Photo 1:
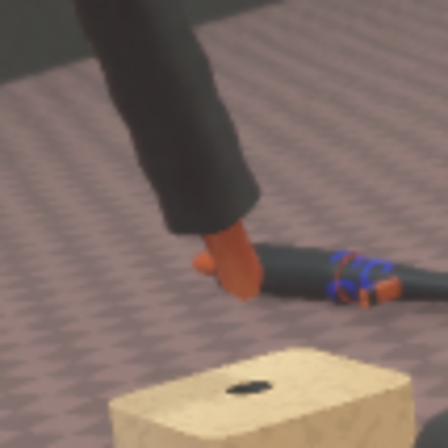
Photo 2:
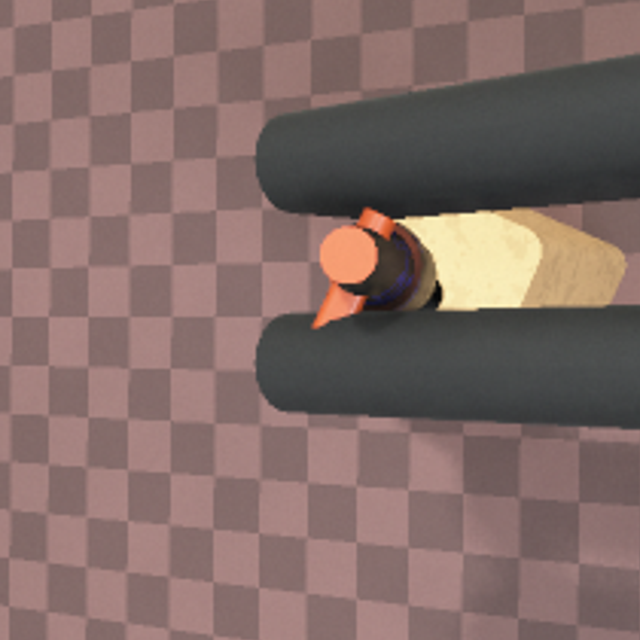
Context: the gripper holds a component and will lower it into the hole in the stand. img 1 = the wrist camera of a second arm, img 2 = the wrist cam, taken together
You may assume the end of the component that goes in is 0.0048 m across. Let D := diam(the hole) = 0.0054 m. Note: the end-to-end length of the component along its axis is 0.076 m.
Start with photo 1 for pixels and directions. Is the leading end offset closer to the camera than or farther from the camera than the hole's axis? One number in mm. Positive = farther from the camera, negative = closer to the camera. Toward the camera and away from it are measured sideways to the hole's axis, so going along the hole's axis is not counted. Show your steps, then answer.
Photo 1: leading end at [248, 293], hole at [250, 388]
Photo 2: leading end at [399, 276], hole at [426, 294]
Let g be the gap along the axis, d the offset away from photo 1's camera, and s the offset to the right in photo 1
s ≈ 1.2 mm
In photo 1 it looks 10.3 mm out along the axis: 0.97 g + 0.26 d = 10.3
In photo 2 it looks -2.2 mm across the axis (down is positive): 0.64 d - 0.77 s = -2.2
Solving: g = 11.2 mm, d = -2.0 mm
Answer: -2.0

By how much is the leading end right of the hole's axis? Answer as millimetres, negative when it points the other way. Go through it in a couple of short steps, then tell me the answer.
Leading end at [248, 293], hole at [250, 388]
Gap along the axis ≈ 11.1 mm
Pushed straight in, it lands at [261, 391]
Its miss has a component of 10.9 px right
Scale that way ≈ 8.86 px/mm
Offset = 10.9 / 8.86 = 1.2 mm
Answer: 1.2

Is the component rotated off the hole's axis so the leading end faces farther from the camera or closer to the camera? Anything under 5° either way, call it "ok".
Farther

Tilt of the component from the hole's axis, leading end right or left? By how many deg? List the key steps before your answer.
Leading end at [248, 293]
30 mm back along its center line: [149, 53]
If it were straight, that would be at [211, 14]
The difference has a component of 66.0 px left
At about 9.61 px/mm, that's 66.0 / 9.61 = 6.9 mm
Its back end leans asin(6.9 / 30) = 13° that way, so its leading end points right
Answer: 13° right
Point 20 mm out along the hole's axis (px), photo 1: [226, 212]
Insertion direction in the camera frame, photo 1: [0.12, 0.91, 0.39]
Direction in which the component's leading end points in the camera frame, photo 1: [0.32, 0.71, 0.63]
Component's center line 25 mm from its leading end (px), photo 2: [387, 271]
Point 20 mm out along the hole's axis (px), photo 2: [366, 289]
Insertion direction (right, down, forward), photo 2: [0.54, 0.00, 0.84]
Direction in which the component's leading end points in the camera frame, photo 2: [0.19, -0.02, 0.98]
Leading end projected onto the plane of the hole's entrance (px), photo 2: [432, 279]

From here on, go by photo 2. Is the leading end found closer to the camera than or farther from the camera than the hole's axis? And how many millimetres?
0.7 mm closer
